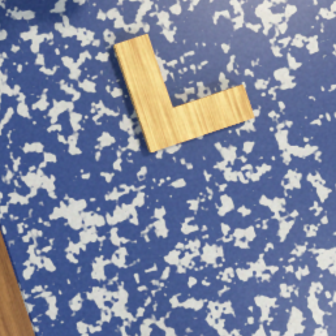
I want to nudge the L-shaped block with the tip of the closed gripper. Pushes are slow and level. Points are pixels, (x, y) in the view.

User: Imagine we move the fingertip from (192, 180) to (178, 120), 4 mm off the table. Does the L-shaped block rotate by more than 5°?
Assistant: No.
